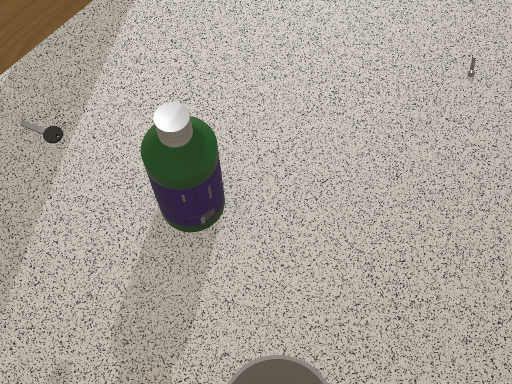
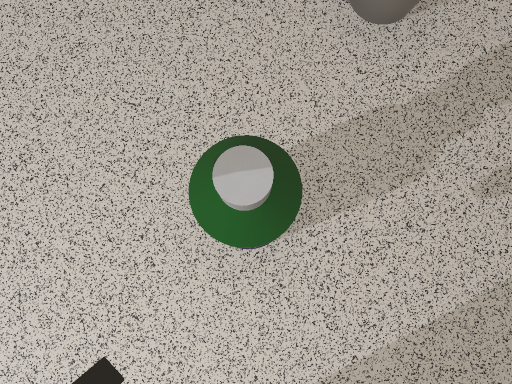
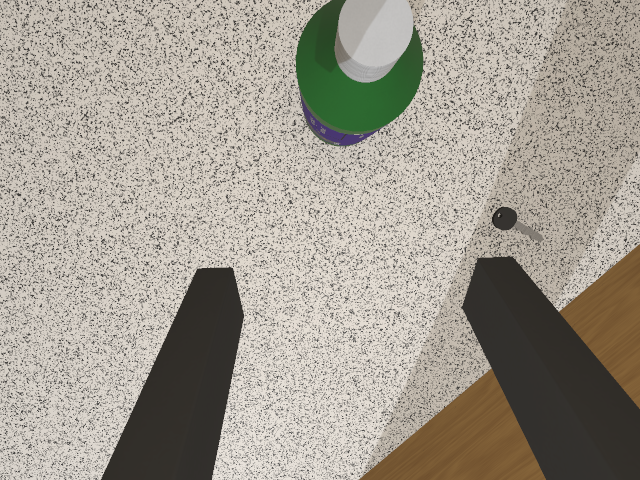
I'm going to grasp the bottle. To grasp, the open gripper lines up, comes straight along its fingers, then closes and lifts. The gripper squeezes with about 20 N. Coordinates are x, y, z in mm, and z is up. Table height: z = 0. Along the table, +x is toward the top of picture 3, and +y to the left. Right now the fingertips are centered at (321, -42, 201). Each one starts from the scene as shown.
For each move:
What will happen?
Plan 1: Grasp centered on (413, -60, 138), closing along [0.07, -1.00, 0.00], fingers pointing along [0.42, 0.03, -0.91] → It's held firmly, and lifts cleanly.
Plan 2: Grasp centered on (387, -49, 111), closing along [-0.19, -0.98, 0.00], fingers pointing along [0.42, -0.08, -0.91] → It slips out of the fingers as they lift.
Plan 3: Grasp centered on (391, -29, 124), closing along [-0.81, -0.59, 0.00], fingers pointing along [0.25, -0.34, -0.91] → The fingers miss it, and close on air.
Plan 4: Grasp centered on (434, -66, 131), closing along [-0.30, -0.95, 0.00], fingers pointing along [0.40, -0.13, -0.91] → It slips out as the fingers close.
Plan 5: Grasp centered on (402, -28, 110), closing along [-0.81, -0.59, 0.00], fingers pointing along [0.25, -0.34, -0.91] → A finger hits the bottle on the way in.
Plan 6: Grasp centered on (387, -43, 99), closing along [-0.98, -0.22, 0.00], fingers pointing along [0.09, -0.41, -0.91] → A finger hits the bottle on the way in.
